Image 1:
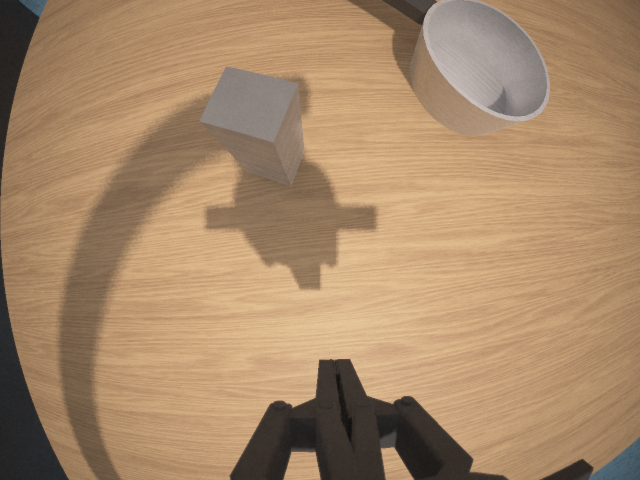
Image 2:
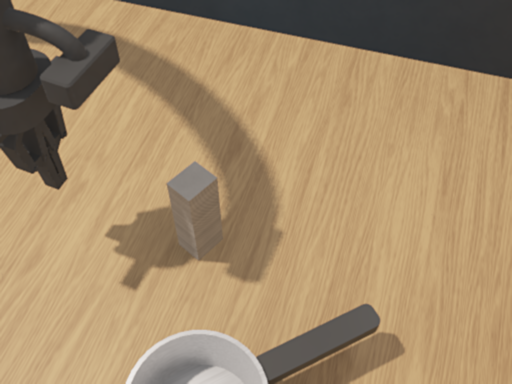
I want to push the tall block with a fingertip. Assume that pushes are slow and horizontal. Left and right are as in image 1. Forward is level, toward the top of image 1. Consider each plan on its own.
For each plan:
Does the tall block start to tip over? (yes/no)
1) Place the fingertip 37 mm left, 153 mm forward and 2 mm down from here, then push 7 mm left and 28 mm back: yes
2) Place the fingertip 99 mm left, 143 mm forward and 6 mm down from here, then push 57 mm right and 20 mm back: yes
